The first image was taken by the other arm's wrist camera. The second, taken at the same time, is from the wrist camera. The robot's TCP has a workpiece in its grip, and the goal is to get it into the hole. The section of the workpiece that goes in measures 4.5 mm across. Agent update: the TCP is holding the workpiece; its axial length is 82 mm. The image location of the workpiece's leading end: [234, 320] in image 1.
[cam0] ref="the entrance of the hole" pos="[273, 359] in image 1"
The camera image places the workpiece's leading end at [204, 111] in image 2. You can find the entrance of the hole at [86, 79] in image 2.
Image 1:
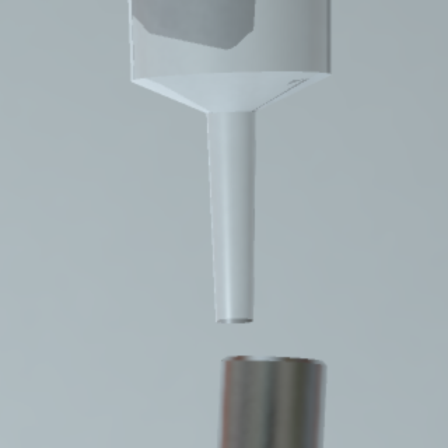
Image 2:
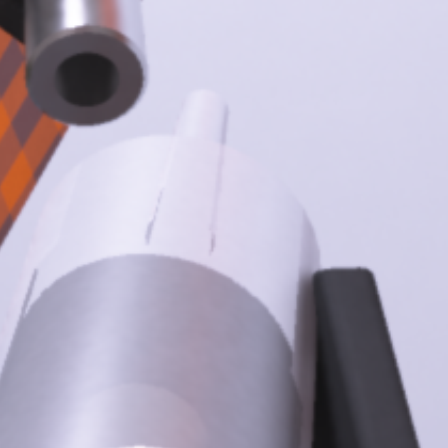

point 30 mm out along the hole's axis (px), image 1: [290, 20]
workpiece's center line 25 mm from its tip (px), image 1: [230, 46]
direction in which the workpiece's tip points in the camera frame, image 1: [0.03, 0.97, 0.23]
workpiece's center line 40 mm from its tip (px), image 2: [143, 425]
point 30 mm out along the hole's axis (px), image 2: [101, 348]
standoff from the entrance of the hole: 3.9 mm
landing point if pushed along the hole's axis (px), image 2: [200, 82]
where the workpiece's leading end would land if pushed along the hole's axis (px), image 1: [232, 362]

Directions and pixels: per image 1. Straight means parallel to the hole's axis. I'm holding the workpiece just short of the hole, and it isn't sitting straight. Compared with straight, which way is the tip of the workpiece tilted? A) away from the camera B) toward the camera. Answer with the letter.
A

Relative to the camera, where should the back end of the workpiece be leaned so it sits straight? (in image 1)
Away from the camera

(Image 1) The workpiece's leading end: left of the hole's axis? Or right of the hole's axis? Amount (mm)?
left, 3.8 mm

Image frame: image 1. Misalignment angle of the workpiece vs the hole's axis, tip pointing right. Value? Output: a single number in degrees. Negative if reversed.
+3

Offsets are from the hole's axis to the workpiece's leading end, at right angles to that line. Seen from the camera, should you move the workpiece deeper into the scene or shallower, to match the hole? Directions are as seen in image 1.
Shallower

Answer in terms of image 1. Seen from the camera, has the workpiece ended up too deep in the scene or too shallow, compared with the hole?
Too deep

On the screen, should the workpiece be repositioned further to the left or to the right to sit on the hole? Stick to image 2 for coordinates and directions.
It should be repositioned further to the left.
